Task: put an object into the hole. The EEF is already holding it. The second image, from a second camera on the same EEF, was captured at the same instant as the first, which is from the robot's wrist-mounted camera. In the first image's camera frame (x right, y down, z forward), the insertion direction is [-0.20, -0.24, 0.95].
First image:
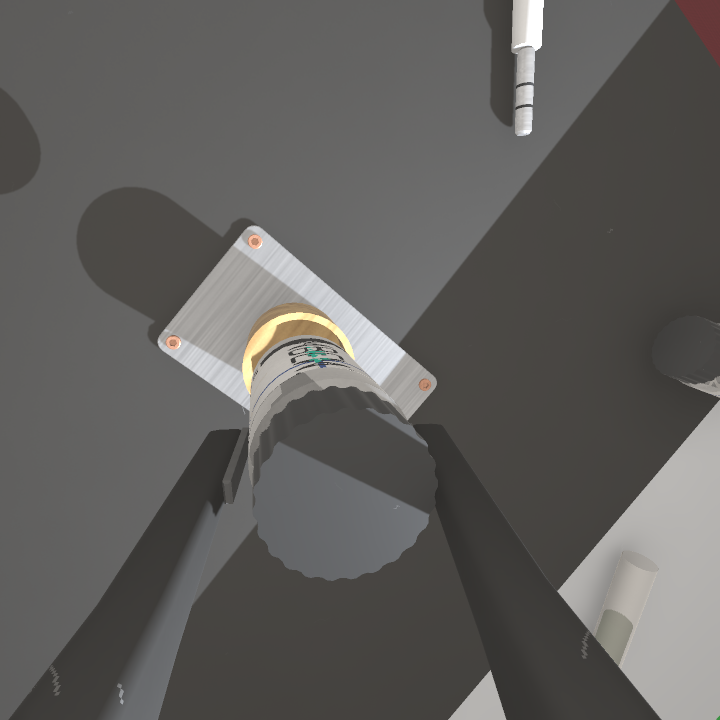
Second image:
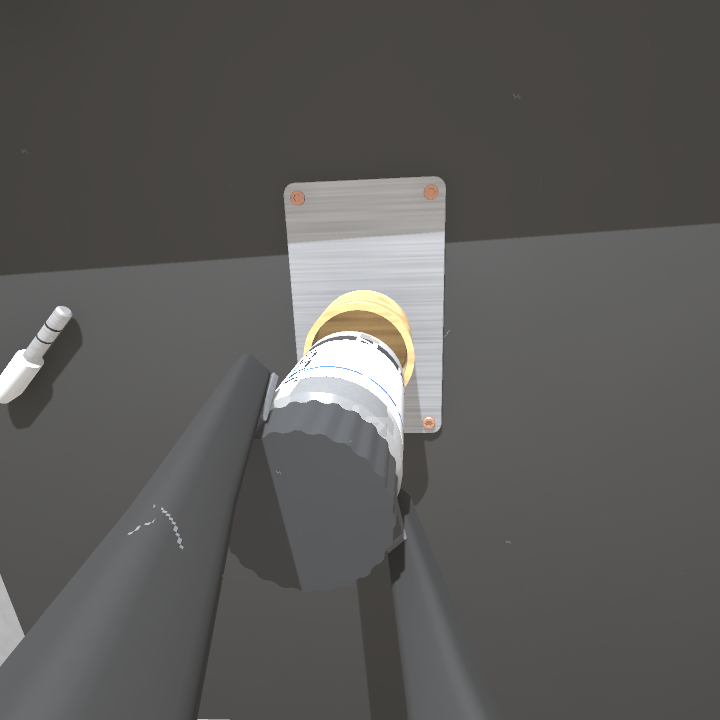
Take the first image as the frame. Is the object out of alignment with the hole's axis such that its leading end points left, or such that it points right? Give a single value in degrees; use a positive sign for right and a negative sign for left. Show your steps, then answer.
Leading end at (305, 386)
50 mm back along its center line: (334, 458)
If it were straight, that would be at (327, 464)
The difference has a component of 8.4 px right
At about 5.38 px/mm, that's 8.4 / 5.38 = 1.6 mm
Its back end leans asin(1.6 / 50) = 2° that way, so its leading end points left
Final answer: -2
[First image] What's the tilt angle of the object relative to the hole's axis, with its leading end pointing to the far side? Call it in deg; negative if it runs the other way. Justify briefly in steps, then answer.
If it were straight, the object would be seen about 18° from end-on
It's seen about 17° from end-on
Its back end leans 18 - 17 = 1° to the near side, so its leading end points to the far side
Final answer: 1
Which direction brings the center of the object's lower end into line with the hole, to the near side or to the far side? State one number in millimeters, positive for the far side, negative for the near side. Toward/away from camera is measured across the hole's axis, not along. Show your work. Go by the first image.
The first image: leading end at (305, 386), hole at (300, 368)
The second image: leading end at (351, 380), hole at (358, 358)
Let g be the gap along the axis, d the offset away from the first image's camera, and s the offset to the right in the first image
s ≈ 0.1 mm
In the first image it looks 5.5 mm out along the axis: 0.26 g + 0.96 d = 5.5
In the second image it looks 7.0 mm out along the axis: 0.3 g - 0.9 d - 0.32 s = 7.0
Solving: g = 22.4 mm, d = -0.3 mm
Final answer: 0.3
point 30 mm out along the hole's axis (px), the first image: (307, 395)
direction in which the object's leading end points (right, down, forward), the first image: [-0.23, -0.22, 0.95]
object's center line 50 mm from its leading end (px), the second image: (319, 469)
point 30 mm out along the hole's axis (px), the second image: (350, 389)
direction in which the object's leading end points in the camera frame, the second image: [0.11, -0.29, 0.95]
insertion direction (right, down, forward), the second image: [0.07, -0.30, 0.95]
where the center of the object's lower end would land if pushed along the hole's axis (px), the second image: (357, 358)
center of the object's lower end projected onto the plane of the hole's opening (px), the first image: (300, 367)
